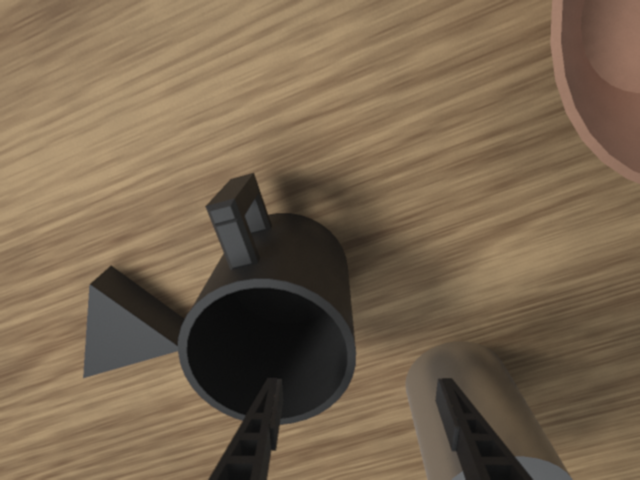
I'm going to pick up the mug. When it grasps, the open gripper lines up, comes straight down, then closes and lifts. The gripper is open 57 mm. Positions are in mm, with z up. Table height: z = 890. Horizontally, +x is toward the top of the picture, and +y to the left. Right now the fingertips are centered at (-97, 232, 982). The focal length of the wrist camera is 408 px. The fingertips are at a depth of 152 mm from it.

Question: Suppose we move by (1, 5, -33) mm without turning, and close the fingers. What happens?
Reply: It's held firmly, and lifts cleanly.

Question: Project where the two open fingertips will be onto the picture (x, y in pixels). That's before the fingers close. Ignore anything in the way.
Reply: (279, 334) and (406, 333)

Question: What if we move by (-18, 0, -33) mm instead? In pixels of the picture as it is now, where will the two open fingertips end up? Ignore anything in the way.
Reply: (291, 368) and (414, 368)

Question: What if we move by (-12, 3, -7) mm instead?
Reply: (278, 400) and (421, 400)

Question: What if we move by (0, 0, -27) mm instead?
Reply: (289, 344) and (420, 344)

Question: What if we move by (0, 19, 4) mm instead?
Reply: (230, 397) and (387, 397)

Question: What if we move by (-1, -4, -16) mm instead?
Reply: (295, 363) and (435, 362)

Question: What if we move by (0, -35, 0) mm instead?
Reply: (375, 390) and (530, 390)
